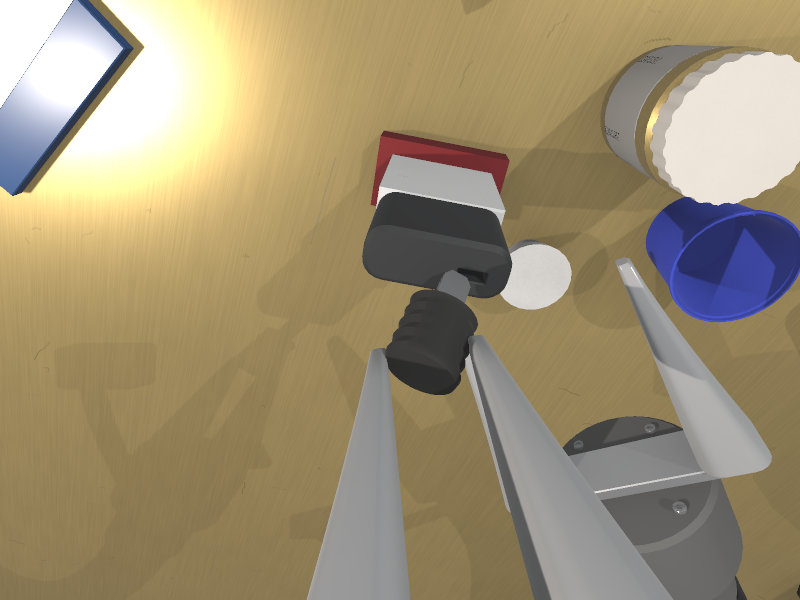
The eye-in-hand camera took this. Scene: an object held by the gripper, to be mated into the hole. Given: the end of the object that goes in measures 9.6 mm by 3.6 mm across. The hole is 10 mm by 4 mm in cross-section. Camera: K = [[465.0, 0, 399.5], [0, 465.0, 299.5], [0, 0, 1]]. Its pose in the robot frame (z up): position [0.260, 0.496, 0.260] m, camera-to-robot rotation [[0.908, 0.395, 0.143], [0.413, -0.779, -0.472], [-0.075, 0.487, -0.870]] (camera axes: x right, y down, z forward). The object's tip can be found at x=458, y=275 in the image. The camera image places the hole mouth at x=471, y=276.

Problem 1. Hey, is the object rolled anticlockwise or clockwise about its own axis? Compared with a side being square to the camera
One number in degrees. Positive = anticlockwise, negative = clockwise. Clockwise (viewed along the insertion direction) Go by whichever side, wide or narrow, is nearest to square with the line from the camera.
-11
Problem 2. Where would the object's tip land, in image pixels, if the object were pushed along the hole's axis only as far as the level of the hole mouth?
x=458, y=273
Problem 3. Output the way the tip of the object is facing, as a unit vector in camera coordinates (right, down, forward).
[0.33, -0.65, 0.68]
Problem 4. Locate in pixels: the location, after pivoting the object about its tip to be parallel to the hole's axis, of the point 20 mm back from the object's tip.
x=460, y=305
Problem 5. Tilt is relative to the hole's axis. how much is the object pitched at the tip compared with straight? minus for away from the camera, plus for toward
+11°
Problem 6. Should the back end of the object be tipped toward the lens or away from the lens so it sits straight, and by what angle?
Toward the lens, 11°
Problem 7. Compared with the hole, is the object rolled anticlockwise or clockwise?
Clockwise
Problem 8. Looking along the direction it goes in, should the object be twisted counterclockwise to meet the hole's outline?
Yes.
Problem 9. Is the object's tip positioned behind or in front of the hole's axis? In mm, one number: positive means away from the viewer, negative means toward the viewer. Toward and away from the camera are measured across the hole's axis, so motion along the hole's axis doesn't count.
-1.8
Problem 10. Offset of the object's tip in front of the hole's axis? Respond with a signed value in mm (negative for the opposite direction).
+1.8
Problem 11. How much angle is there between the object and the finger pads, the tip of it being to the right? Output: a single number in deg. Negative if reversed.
+24
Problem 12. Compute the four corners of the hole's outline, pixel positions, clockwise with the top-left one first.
x=458, y=268, x=487, y=274, x=484, y=284, x=455, y=278
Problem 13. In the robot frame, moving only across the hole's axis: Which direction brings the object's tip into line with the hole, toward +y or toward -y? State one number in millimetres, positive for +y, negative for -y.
+0.8
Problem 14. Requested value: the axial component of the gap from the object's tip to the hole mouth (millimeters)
1.9
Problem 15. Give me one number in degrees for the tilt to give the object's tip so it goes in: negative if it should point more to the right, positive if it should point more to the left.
+17°
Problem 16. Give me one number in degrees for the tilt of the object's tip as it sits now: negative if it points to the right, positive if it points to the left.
-17°
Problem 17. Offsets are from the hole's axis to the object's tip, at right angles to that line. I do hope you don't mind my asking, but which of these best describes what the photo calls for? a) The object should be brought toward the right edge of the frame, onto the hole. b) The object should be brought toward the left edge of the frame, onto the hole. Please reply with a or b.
a
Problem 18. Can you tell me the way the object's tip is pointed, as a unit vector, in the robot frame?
[0.14, 0.32, -0.94]
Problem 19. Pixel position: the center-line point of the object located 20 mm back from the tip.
x=442, y=315
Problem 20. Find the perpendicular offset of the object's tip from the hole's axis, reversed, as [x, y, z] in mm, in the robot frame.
[4.6, 0.8, 0.0]
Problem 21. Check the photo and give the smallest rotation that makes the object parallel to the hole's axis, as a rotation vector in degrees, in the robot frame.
[-19, 8, 0]
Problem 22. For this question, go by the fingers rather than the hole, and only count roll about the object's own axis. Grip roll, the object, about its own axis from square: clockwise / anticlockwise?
Clockwise
